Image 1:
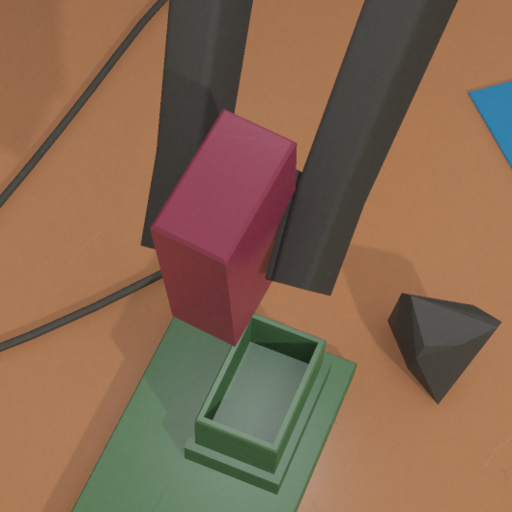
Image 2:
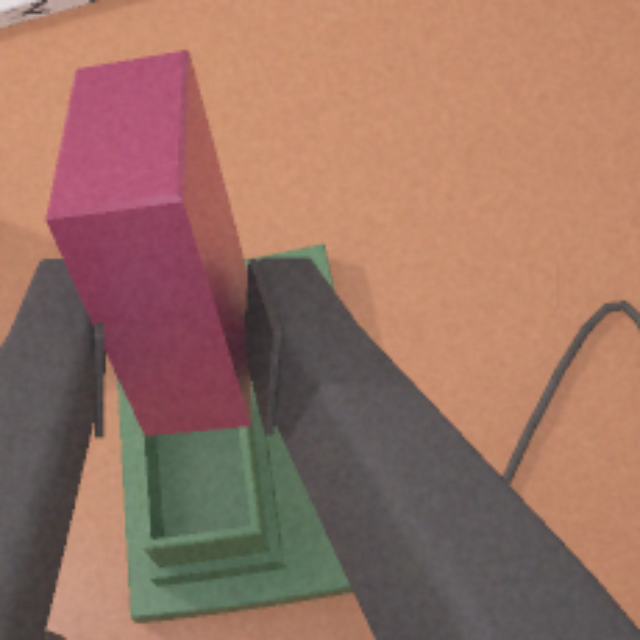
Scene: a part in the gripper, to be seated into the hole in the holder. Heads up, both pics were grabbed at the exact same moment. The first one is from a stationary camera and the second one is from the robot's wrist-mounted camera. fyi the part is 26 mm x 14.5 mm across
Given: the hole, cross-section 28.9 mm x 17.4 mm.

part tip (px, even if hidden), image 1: (234, 279)
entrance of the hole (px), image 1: (262, 379)
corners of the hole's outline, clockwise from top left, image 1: (251, 317), (318, 342), (273, 444), (203, 417)
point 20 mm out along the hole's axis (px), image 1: (266, 338)
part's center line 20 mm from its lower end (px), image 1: (230, 240)
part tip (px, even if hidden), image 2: (200, 356)
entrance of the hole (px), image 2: (193, 457)
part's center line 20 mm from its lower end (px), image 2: (169, 264)
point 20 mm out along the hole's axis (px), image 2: (171, 414)
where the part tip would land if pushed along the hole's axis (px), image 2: (238, 451)
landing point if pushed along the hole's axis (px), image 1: (230, 365)
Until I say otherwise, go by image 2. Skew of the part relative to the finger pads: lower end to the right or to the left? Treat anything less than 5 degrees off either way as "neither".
right
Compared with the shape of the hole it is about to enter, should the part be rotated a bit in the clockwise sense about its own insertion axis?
No
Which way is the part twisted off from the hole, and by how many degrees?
Clockwise, 5°
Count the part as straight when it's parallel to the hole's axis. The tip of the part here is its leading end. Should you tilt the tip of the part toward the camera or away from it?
away
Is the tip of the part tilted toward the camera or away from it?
toward
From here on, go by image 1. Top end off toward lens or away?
toward
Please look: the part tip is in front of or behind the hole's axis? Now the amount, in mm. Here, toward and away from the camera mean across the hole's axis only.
3.0 mm behind
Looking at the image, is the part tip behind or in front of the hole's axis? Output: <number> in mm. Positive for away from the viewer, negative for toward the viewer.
3.0
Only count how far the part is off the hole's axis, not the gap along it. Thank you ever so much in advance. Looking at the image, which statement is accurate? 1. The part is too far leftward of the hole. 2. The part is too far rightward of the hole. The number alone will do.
1
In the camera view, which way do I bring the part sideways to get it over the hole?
To the right
